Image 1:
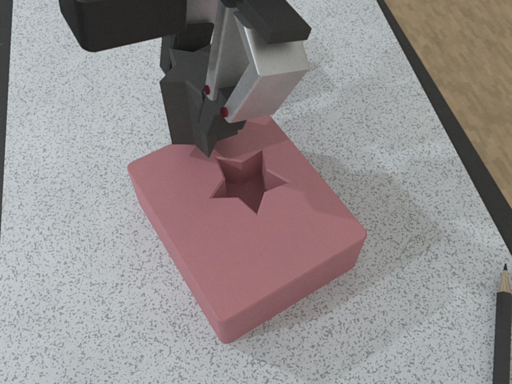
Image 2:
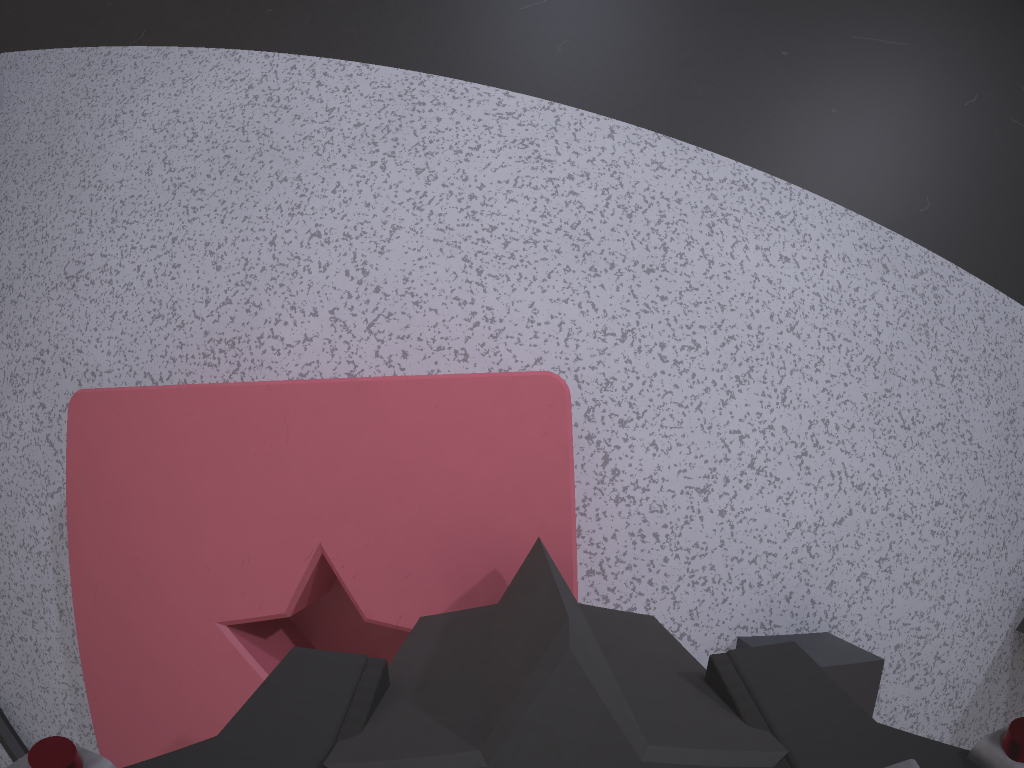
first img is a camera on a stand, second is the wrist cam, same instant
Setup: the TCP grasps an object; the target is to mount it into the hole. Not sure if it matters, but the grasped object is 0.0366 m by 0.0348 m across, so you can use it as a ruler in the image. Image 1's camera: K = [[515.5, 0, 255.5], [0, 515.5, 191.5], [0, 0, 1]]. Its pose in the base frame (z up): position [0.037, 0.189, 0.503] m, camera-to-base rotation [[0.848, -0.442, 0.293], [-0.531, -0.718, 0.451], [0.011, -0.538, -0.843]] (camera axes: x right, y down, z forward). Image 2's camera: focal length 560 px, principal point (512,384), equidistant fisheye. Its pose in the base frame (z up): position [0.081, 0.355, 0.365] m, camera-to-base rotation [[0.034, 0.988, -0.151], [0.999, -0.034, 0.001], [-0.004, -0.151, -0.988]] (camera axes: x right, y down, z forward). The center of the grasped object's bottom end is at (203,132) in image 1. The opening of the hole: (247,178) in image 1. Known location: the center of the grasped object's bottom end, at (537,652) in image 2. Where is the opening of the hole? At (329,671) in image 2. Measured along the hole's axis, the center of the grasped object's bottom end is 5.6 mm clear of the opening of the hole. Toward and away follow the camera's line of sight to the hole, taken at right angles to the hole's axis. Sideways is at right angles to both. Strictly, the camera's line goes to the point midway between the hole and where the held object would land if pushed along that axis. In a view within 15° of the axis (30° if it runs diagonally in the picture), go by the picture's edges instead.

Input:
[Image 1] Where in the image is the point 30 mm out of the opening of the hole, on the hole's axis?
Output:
(247,144)
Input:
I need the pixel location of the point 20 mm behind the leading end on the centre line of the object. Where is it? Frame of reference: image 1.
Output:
(200,107)
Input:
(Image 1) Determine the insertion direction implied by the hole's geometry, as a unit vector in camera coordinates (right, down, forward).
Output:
[-0.01, 0.54, 0.84]
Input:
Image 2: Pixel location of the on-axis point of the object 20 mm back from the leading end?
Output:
(543,702)
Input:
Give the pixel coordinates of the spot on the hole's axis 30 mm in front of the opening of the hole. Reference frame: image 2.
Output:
(260,744)
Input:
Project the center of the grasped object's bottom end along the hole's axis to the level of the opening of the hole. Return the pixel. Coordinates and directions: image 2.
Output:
(535,642)
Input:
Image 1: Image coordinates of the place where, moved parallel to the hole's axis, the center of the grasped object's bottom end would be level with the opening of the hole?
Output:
(204,138)
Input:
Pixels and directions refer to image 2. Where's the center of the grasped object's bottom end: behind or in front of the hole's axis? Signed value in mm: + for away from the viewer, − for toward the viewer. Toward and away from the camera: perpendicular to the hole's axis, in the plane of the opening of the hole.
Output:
-21.1
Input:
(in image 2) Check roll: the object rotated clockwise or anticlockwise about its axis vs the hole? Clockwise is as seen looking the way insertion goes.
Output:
Clockwise
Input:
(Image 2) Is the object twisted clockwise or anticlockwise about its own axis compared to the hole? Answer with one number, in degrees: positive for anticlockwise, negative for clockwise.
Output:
-2
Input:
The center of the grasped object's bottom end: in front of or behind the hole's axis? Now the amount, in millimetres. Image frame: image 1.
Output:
Behind, 29.5 mm
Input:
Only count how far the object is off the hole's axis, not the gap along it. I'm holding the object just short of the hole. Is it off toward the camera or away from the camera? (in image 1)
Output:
It's off away from the camera.
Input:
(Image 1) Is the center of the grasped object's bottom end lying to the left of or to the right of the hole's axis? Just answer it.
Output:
Left
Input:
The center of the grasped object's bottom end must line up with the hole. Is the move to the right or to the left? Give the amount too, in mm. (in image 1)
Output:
Right, 22.1 mm
